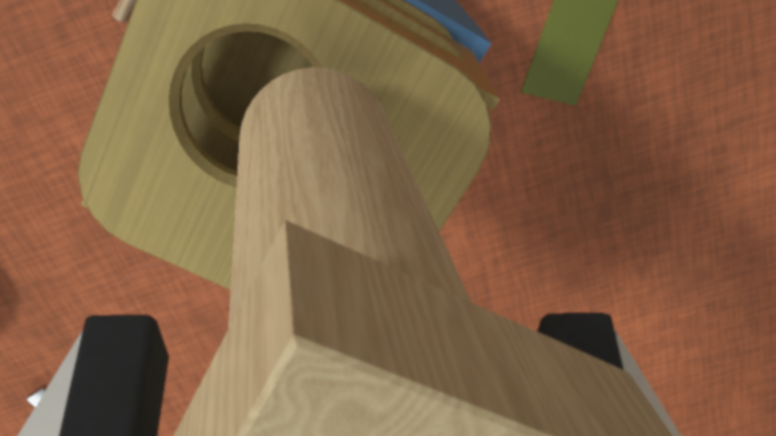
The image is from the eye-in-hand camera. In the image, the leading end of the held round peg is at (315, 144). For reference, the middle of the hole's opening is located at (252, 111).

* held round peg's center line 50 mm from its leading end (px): (335, 246)
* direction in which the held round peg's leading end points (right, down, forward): [-0.11, -0.53, 0.84]
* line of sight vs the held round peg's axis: 19°
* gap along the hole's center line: 17.5 mm
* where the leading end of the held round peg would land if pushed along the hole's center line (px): (318, 120)

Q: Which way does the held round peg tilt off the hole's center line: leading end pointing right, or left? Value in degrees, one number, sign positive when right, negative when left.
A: -5
